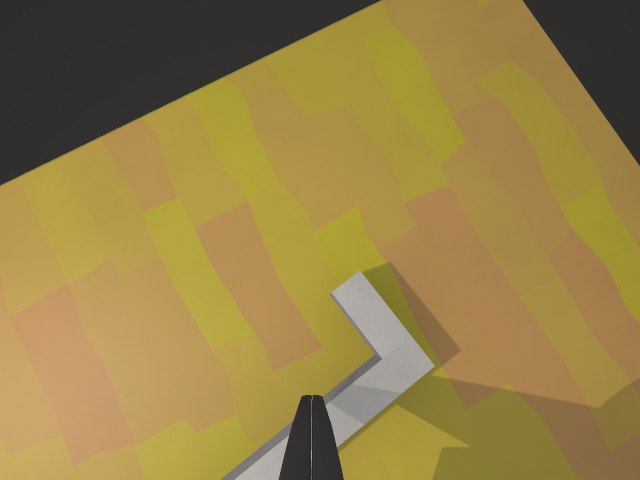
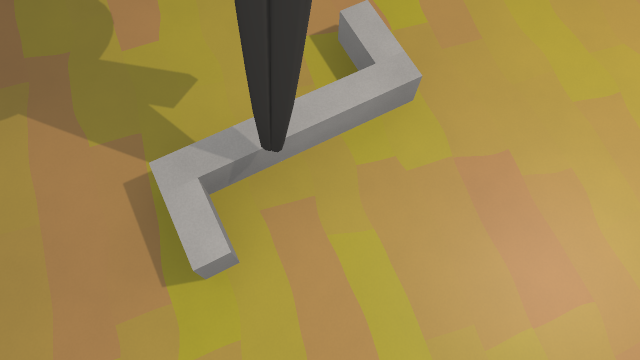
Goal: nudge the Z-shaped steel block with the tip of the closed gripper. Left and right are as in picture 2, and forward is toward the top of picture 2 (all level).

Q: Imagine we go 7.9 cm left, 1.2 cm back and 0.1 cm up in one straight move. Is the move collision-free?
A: Yes.
